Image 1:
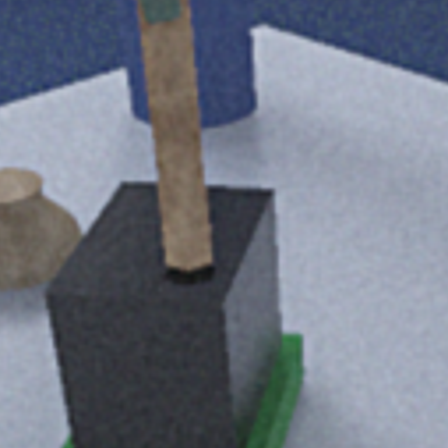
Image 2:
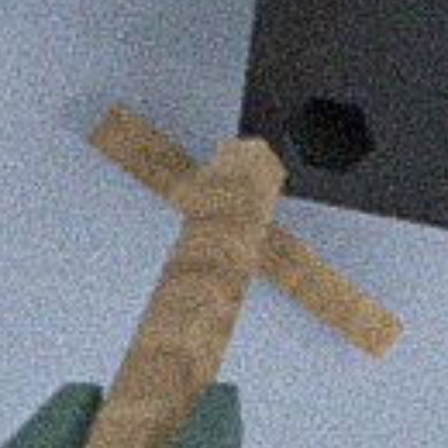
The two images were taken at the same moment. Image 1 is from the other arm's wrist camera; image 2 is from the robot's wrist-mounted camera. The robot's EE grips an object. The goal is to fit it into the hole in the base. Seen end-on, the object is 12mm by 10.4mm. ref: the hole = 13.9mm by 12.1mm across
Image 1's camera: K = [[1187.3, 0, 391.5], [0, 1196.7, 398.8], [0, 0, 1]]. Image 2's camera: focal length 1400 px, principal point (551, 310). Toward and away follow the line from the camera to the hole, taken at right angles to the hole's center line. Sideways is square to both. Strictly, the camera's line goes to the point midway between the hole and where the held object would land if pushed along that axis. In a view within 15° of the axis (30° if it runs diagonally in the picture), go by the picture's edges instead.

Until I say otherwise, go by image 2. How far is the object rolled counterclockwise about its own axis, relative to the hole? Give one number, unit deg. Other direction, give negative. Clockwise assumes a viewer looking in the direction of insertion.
14

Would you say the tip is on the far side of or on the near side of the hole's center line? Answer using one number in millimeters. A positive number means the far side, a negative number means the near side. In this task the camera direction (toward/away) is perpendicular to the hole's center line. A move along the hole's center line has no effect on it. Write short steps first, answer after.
Image 2: tip at (246, 171), hole at (330, 137)
Image 1: tip at (189, 257), hole at (189, 272)
Let g be the gap along the axis, d the offset away from image 2's camera, and s the offset to the right in image 2
s ≈ -10.1 mm
In image 2 it looks 8.5 mm out along the axis: 0.45 g + 0.89 d + 0.05 s = 8.5
In image 1 it looks 3.4 mm out along the axis: 0.88 g - 0.2 d + 0.43 s = 3.4
Solving: g = 10.0 mm, d = 5.1 mm
Answer: 5.1

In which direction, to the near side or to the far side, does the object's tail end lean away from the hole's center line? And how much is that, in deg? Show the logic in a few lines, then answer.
If it were straight, the object would be seen about 29° from end-on
It's seen about 29° from end-on
Its tail end leans 29 - 29 = 0°
Answer: 0°
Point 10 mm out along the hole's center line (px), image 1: (186, 235)
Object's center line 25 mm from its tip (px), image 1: (179, 157)
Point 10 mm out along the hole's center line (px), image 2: (321, 166)
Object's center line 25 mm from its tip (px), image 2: (212, 256)
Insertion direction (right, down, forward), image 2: [-0.01, -0.54, 0.84]
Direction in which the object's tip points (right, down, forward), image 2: [-0.01, -0.54, 0.84]
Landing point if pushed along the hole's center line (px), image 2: (257, 142)
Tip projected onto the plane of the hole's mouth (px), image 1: (193, 294)

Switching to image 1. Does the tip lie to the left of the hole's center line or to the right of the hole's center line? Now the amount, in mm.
0.2 mm right
